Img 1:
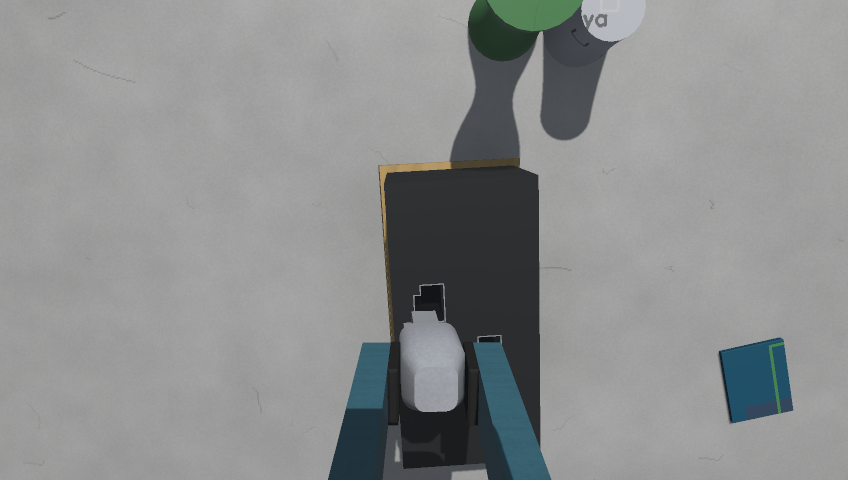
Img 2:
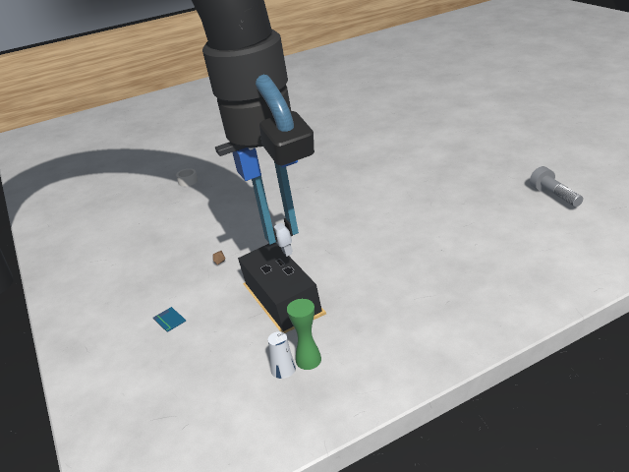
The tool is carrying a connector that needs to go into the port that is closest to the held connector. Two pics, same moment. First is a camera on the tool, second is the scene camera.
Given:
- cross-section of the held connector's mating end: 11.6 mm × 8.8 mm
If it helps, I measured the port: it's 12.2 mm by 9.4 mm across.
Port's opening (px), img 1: x=432, y=303
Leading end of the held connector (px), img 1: x=423, y=330
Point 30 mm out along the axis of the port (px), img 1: x=439, y=339
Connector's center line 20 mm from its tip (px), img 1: x=429, y=360
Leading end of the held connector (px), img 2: x=287, y=252
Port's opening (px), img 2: x=288, y=270
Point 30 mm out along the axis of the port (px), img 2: x=282, y=249
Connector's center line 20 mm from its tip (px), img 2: x=282, y=237
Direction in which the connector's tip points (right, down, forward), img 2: [0.20, 0.77, 0.60]
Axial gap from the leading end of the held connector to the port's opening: 23.2 mm
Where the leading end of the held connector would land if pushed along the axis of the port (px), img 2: x=291, y=269
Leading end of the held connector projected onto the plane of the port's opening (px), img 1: x=420, y=303

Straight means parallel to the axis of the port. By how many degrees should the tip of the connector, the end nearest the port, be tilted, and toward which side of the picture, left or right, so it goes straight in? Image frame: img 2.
2.2° to the left

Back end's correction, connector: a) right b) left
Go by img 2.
a

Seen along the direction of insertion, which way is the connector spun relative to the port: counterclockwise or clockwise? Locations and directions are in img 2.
It's spun clockwise.

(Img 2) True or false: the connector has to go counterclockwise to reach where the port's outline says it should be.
True.

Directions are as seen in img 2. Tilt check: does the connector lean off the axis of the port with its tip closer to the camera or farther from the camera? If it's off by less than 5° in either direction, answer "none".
none

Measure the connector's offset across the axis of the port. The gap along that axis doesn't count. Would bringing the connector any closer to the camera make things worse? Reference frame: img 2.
No

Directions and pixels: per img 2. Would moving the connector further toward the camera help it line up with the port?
Yes

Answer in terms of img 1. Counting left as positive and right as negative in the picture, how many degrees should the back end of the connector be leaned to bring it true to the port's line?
2.4°

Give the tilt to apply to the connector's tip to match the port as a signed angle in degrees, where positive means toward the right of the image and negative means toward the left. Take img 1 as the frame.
+2.4°
